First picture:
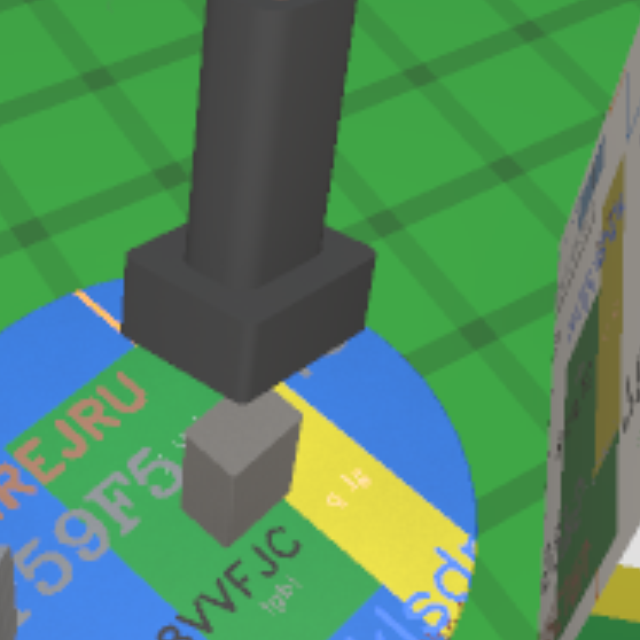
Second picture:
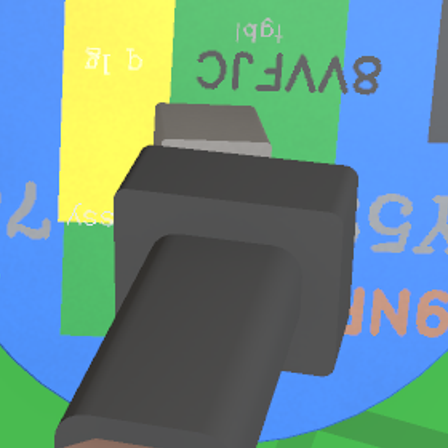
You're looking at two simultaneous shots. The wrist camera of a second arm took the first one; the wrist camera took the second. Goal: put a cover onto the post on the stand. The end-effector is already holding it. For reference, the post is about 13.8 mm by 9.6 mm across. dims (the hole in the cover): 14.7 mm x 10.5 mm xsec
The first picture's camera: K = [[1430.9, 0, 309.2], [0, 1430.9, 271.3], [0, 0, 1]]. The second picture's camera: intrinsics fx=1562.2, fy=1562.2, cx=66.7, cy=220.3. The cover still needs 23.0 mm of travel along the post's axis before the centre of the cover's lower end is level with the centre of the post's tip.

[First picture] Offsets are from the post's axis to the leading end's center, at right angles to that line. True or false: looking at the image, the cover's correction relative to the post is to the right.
True

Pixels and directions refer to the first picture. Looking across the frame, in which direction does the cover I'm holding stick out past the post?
To the left.

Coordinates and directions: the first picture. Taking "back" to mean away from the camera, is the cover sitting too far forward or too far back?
too far forward

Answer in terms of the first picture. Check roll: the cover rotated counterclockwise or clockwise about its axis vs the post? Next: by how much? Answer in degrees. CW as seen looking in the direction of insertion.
Counterclockwise, 1.8°

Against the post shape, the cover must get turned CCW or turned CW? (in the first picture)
CW

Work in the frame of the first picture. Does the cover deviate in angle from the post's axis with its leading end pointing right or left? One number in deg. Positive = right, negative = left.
-0.6

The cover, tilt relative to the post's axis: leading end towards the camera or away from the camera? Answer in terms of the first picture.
Towards

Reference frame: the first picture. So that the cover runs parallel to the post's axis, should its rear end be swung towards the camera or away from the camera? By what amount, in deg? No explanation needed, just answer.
Towards, 20.2°
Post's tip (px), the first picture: (244, 423)
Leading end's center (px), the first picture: (244, 331)
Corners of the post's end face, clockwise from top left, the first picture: (182, 432), (253, 373), (304, 415), (233, 477)
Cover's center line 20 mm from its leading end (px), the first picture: (261, 186)
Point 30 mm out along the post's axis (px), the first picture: (258, 288)
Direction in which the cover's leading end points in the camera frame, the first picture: [-0.12, 0.85, 0.52]
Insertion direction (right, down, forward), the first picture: [-0.09, 0.62, 0.78]
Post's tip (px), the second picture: (214, 177)
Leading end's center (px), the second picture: (245, 234)
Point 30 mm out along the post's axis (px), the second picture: (235, 253)
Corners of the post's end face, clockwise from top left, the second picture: (161, 138), (272, 142), (266, 216), (157, 212)
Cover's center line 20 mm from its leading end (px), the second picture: (205, 327)
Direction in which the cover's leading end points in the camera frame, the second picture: [0.30, -0.47, 0.83]
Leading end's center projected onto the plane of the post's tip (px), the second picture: (228, 178)
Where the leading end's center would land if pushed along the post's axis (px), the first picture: (234, 431)
